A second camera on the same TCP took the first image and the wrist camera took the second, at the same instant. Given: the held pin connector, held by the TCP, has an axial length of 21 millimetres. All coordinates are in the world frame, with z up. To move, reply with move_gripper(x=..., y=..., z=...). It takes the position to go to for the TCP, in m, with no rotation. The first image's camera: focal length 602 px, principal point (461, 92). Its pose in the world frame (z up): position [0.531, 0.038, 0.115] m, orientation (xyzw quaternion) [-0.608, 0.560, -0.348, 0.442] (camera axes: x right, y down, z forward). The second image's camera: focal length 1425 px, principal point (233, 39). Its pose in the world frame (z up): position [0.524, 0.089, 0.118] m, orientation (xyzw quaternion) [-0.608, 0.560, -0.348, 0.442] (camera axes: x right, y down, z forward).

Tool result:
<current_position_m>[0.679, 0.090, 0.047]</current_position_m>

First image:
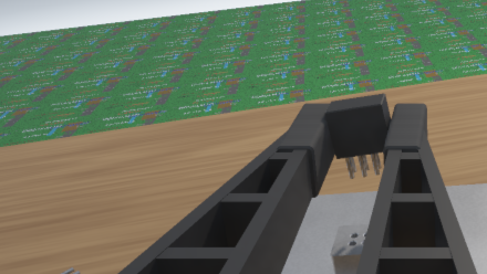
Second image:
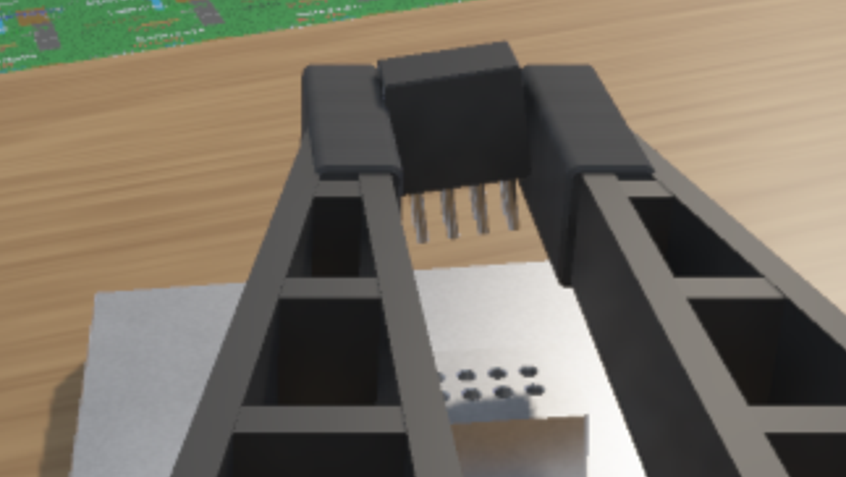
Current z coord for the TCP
0.047 m
